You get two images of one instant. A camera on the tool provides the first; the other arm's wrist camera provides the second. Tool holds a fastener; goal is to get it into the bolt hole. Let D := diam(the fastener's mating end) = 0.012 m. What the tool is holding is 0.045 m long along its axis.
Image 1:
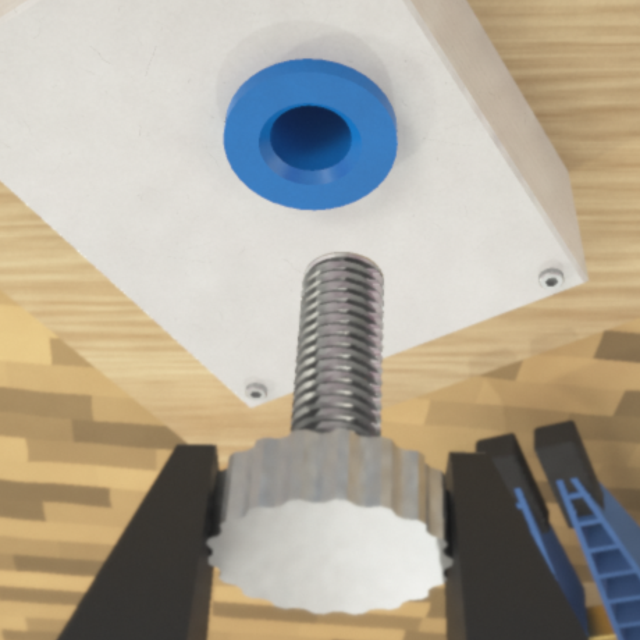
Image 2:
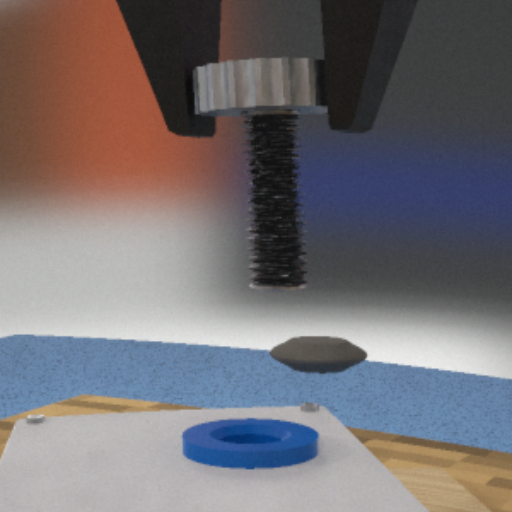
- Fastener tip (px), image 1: [343, 277]
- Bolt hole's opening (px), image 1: [310, 145]
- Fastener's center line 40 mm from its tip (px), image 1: [330, 526]
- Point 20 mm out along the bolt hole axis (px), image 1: [305, 229]
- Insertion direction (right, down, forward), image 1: [0.02, -0.74, 0.67]
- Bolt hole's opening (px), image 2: [250, 433]
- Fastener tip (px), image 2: [278, 287]
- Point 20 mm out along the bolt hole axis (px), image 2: [249, 339]
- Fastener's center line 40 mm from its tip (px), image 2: [269, 89]
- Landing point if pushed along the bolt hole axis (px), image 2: [278, 435]
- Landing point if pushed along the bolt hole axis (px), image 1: [347, 142]

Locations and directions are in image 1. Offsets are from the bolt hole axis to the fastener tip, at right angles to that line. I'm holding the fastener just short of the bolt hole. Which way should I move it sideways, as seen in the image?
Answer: Left.

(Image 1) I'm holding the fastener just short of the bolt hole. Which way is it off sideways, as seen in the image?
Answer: Right.

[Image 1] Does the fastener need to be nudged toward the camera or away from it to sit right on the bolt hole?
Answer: Away from it

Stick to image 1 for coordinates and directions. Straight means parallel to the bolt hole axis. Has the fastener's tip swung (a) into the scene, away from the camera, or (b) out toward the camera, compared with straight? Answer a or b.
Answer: b

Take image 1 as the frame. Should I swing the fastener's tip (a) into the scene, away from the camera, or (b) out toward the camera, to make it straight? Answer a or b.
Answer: a

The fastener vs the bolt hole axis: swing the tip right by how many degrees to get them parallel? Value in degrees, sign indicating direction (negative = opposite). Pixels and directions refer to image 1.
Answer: -1

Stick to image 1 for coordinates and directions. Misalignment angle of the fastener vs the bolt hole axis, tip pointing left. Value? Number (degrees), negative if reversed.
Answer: -1

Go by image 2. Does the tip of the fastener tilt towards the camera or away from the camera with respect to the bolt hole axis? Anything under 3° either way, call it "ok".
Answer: ok

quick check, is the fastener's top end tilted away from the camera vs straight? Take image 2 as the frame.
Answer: no
